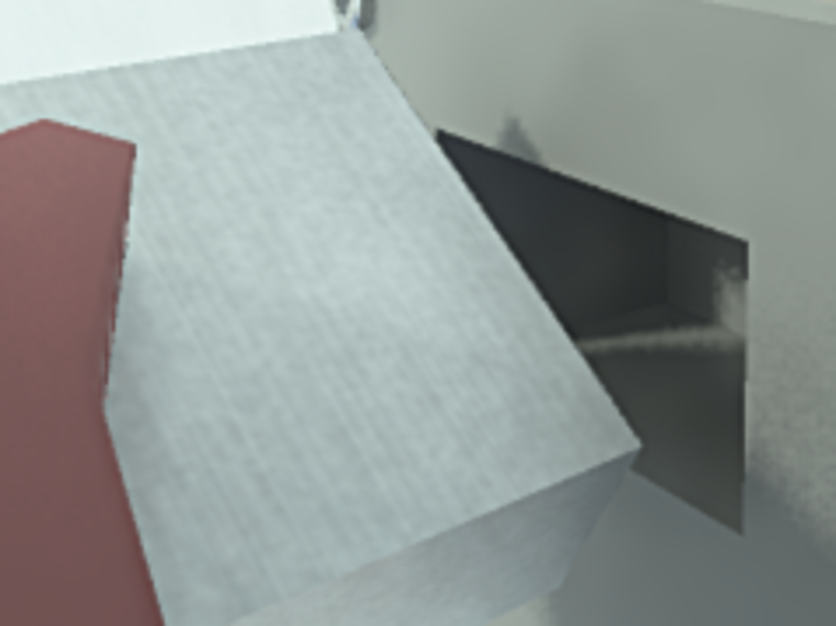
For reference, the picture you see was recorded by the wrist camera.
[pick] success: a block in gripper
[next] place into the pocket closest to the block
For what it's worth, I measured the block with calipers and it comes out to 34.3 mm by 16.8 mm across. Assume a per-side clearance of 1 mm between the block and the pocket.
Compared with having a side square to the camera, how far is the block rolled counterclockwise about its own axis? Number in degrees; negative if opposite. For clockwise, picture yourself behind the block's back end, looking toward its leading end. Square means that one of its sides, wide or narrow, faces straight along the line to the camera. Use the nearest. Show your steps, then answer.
Across its leading end, its midline runs from (340, 117) to (602, 519)
Square to the camera, that would run from (381, 49) to (543, 557)
So it's rolled about 31° counterclockwise
Final answer: 31

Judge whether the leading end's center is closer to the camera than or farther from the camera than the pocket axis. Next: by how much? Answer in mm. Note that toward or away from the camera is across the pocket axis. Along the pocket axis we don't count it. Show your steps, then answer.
Leading end at (462, 304), pocket at (572, 310)
Gap along the axis ≈ 7.5 mm
Pushed straight in, it lands at (561, 281)
Its miss has a component of 3.9 px farther from the camera
Scale that way ≈ 7.67 px/mm
Offset = 3.9 / 7.67 = 0.5 mm
Final answer: 0.5 mm farther

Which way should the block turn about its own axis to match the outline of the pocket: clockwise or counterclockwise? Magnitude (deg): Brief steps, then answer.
Across its leading end, its midline runs from (340, 117) to (602, 519)
Matched to the pocket, that would run from (337, 243) to (625, 383)
So it's rolled about 36° clockwise
Final answer: 36° counterclockwise

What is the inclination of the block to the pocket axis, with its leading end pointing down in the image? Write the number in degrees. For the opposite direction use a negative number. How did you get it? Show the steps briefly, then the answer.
Leading end at (462, 304)
20 mm back along its center line: (143, 404)
If it were straight, that would be at (135, 380)
The difference has a component of 24.9 px down in the image
At about 18.2 px/mm, that's 24.9 / 18.2 = 1.4 mm
Its back end leans asin(1.4 / 20) = 4° that way, so its leading end points up in the image
Final answer: -4

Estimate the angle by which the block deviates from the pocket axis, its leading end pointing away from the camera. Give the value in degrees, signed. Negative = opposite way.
0

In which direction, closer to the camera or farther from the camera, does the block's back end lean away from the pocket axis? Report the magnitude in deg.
0°

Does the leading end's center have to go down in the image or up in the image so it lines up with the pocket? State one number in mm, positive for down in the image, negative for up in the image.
2.1

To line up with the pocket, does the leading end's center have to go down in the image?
yes

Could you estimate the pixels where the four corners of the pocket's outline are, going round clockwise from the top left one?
(434, 126), (748, 241), (743, 537), (445, 359)
